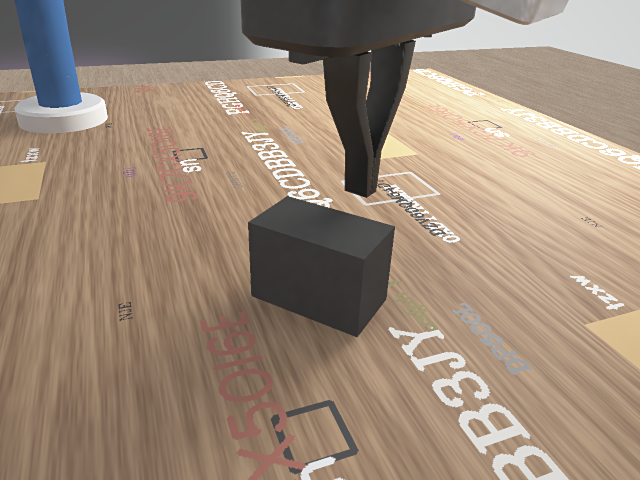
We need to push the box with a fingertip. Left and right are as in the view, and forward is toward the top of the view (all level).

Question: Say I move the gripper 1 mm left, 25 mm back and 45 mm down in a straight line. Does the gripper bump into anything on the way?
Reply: Yes.
